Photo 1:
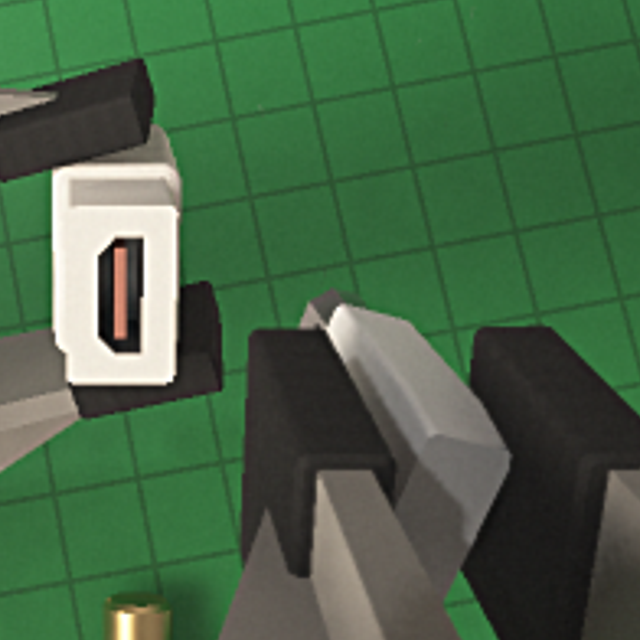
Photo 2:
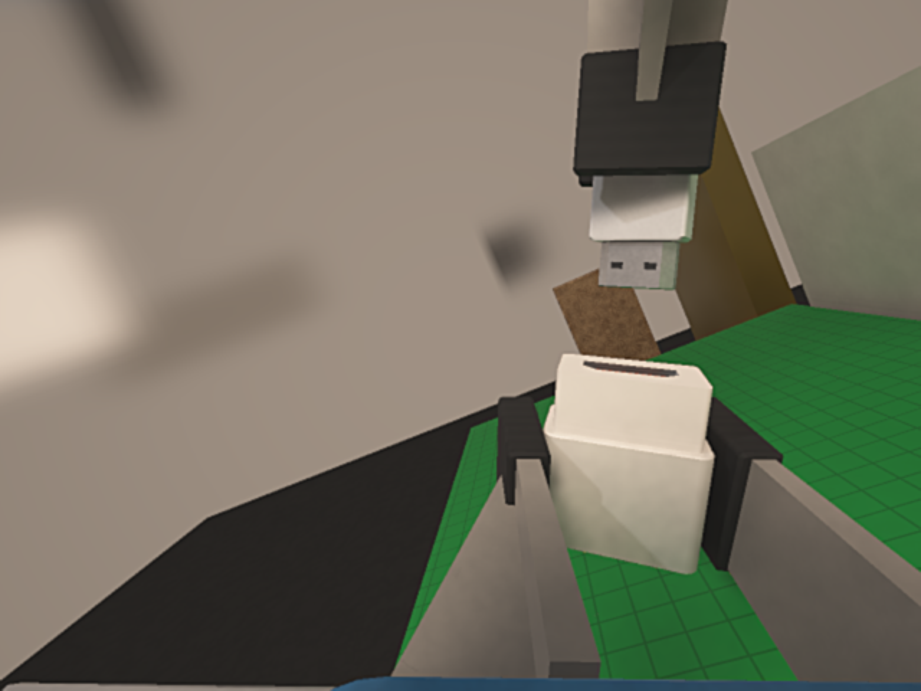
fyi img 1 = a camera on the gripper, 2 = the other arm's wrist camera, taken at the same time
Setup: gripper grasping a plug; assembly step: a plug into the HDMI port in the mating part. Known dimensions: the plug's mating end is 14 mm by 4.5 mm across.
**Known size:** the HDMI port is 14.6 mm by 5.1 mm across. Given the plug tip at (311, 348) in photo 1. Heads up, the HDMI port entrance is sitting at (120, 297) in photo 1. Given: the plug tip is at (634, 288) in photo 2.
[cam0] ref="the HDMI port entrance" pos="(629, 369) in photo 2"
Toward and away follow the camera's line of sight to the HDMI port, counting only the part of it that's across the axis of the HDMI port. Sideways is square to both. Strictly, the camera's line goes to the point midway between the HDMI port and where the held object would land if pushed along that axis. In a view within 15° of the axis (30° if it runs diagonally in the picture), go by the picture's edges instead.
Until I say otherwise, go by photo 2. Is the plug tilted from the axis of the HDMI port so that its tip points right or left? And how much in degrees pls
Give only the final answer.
1° right
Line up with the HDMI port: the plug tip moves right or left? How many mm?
0.7 mm right
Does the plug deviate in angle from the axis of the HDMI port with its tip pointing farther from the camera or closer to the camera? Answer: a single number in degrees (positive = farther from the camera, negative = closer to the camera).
-4
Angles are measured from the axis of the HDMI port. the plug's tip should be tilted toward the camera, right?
no
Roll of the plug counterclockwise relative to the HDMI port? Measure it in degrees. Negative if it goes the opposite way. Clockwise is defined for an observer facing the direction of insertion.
-18
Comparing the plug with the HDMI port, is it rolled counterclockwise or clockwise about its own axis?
Clockwise
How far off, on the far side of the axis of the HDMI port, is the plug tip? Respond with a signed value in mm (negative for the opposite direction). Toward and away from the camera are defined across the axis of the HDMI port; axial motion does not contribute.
19.1
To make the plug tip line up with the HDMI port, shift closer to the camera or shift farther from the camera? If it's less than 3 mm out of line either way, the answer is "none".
Closer
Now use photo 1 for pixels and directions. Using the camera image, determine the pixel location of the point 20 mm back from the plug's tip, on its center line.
(381, 455)
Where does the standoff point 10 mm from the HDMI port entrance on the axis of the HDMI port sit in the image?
(124, 337)
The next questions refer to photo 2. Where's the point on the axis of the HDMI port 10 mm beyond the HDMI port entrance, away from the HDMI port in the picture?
(636, 308)
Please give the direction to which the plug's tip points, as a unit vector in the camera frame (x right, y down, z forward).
[-0.04, 0.99, 0.13]
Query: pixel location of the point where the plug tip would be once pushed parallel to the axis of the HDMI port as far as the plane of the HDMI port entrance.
(628, 344)
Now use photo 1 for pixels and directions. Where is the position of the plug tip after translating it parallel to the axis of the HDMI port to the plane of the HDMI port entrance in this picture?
(289, 300)
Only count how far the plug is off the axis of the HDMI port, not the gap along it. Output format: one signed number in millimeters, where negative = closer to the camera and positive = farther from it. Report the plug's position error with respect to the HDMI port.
6.0
